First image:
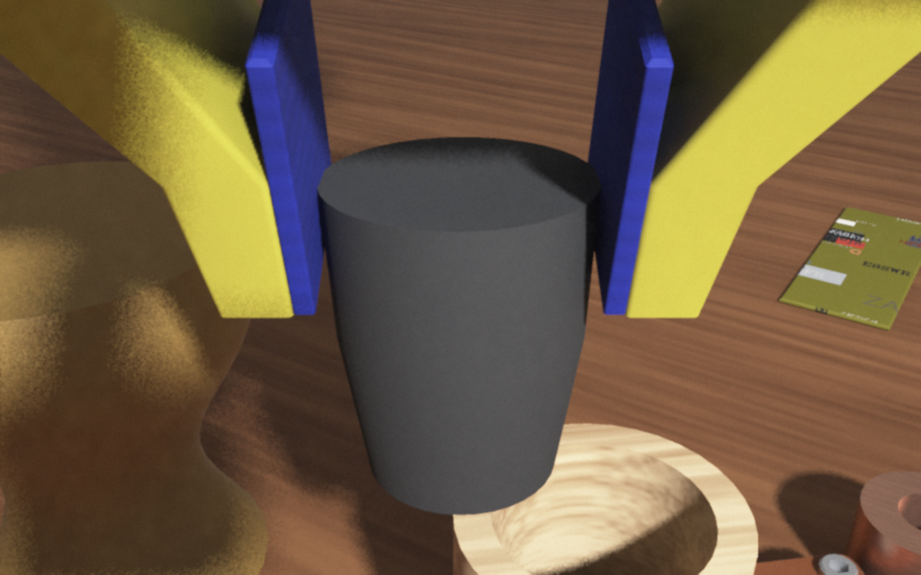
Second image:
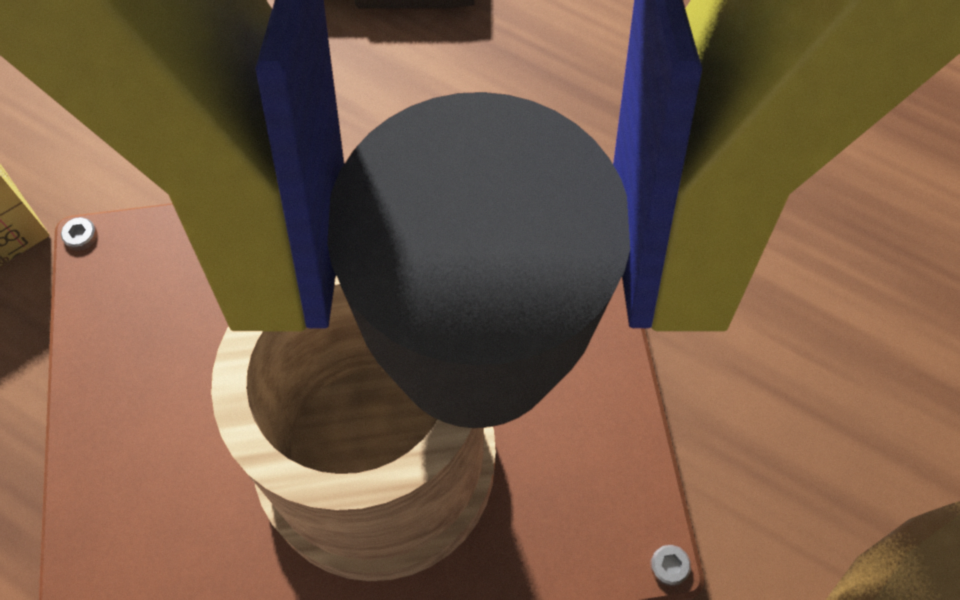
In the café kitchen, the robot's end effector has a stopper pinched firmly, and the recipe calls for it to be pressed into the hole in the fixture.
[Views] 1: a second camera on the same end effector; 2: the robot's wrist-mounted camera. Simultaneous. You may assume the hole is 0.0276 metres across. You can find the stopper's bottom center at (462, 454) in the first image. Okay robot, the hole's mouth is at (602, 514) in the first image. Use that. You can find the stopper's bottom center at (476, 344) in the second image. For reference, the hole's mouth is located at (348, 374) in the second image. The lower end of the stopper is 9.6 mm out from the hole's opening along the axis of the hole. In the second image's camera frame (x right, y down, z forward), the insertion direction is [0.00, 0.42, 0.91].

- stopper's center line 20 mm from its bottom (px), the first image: (460, 303)
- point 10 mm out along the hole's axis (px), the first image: (609, 449)
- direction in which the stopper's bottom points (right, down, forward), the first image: [0.01, 0.90, 0.44]
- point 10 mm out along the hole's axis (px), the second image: (338, 346)
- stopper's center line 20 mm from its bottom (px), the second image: (477, 281)
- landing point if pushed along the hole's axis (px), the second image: (476, 371)
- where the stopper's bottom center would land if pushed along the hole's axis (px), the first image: (462, 516)
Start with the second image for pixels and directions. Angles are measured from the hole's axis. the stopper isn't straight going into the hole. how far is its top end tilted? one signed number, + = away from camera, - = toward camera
-3°
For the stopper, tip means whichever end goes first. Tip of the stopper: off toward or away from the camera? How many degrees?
Away, 3°
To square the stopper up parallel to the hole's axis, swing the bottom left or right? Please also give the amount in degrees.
0 degrees
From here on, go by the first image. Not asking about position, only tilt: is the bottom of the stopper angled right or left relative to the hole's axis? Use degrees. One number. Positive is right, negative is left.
1
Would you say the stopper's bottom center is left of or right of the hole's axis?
left
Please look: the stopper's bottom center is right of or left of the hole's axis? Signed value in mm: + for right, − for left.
-17
